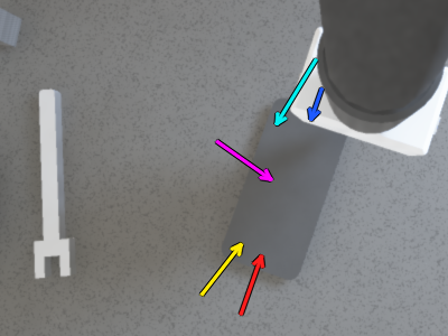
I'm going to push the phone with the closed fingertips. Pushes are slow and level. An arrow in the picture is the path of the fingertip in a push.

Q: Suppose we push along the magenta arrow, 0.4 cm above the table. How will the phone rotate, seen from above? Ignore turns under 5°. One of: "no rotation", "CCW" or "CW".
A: no rotation
